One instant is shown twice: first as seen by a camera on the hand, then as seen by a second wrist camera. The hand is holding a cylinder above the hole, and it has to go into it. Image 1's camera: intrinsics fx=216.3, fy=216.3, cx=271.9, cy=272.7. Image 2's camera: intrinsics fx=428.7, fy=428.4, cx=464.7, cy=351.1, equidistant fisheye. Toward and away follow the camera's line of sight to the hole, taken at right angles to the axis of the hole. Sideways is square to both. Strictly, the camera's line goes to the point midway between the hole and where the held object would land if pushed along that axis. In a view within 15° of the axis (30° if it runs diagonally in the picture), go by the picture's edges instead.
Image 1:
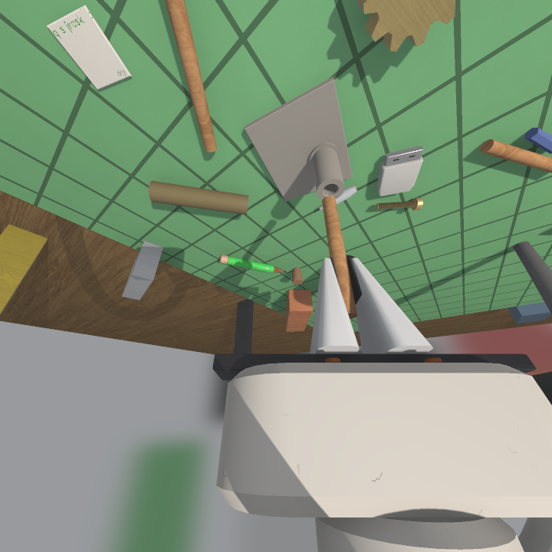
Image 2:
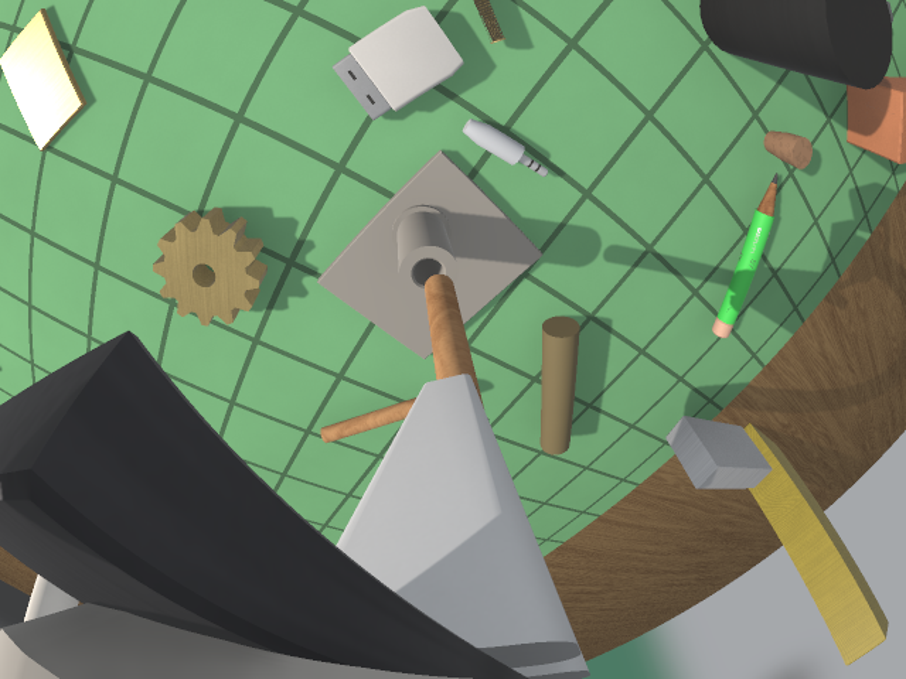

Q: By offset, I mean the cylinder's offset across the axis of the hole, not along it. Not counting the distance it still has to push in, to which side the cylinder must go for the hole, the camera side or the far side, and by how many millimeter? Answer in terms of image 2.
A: To the camera side, 1.4 mm.
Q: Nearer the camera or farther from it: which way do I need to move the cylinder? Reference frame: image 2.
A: Nearer the camera.
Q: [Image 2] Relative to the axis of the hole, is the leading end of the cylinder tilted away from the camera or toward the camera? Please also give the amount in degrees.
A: Toward, 1°
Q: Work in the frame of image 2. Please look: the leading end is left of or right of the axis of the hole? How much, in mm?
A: Right, 2.3 mm
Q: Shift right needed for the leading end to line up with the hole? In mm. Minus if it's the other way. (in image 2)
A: -2.3
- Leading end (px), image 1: [328, 200]
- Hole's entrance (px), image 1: [330, 190]
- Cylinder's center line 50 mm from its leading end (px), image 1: [338, 261]
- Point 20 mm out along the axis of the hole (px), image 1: [334, 211]
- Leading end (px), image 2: [439, 287]
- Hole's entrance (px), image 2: [428, 273]
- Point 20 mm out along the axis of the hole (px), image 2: [434, 305]
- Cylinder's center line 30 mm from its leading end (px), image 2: [450, 346]
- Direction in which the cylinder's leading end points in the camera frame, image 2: [-0.14, -0.61, 0.78]
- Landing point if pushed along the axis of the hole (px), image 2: [436, 275]
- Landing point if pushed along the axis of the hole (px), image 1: [327, 192]
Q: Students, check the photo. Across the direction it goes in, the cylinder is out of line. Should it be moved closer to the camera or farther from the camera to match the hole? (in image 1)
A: Closer
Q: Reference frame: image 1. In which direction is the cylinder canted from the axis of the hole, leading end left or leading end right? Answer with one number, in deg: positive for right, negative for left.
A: 1
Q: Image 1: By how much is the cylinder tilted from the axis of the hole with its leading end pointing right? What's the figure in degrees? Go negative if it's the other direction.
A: 1
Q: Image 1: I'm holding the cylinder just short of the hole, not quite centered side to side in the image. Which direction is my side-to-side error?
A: Leftward.
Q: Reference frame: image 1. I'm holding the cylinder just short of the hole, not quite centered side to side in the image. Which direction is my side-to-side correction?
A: Rightward.
